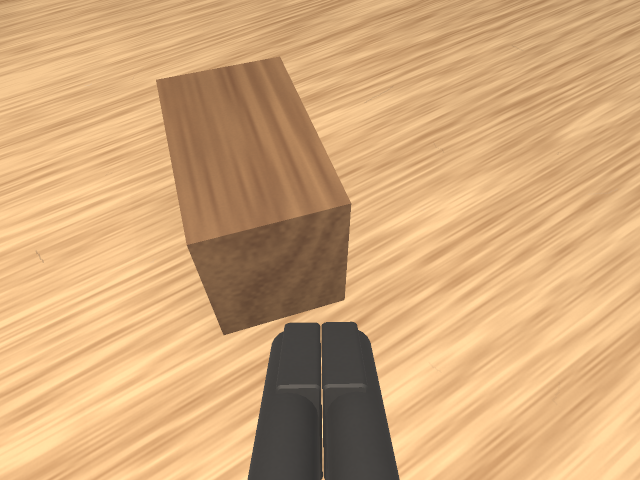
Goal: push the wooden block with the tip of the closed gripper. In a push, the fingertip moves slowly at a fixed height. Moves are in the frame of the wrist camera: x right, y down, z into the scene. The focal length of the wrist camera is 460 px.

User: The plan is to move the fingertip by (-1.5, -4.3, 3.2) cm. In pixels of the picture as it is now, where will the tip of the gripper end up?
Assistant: (275, 208)

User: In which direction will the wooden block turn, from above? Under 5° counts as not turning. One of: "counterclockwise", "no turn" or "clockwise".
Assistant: no turn
